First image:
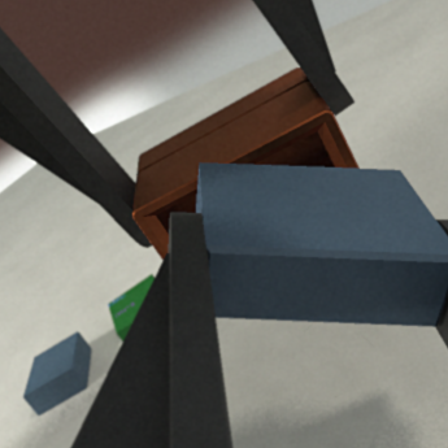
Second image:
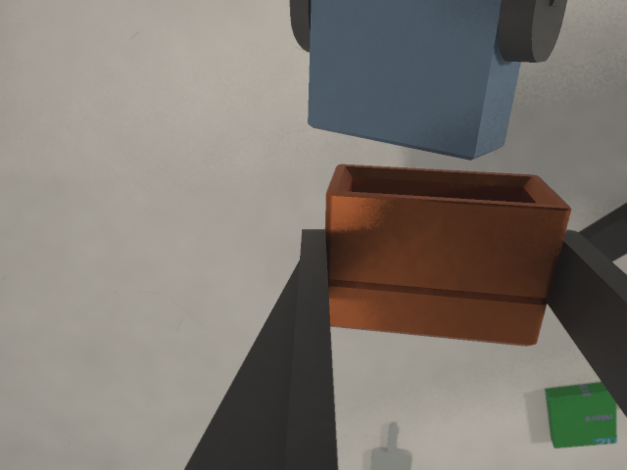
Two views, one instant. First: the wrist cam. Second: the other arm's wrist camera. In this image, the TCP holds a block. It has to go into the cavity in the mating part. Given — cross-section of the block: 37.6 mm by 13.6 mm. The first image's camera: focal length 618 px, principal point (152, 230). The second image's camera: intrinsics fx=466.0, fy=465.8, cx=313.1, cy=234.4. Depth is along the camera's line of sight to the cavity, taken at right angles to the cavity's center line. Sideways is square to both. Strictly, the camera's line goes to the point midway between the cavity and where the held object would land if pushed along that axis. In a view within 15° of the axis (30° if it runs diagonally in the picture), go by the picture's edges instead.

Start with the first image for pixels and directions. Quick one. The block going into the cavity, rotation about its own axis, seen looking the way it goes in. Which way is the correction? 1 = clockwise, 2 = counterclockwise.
2
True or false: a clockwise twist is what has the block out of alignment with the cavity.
True
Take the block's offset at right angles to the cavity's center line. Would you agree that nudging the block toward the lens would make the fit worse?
Yes
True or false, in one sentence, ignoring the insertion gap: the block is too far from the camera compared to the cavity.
False, it is not too far from the camera.
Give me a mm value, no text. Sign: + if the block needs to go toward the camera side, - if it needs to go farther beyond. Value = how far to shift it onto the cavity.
-5
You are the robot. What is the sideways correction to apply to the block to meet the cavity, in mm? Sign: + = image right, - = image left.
-9 mm
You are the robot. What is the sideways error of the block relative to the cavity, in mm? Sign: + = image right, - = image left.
+9 mm
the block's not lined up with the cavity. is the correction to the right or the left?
to the left
